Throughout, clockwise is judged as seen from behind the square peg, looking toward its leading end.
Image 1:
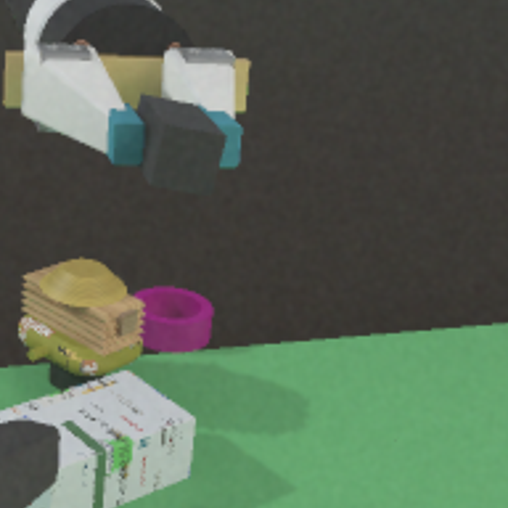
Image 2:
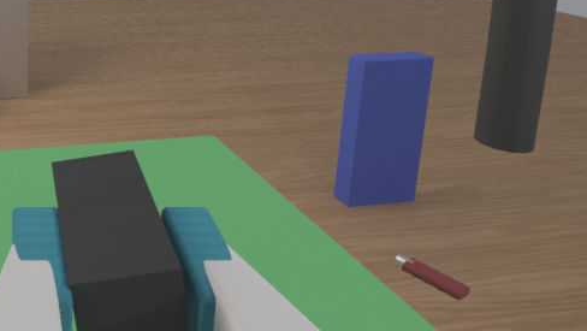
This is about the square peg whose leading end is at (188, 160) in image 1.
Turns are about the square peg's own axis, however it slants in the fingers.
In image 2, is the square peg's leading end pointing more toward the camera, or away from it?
away
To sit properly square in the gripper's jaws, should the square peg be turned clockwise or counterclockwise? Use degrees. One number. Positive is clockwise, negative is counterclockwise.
+10
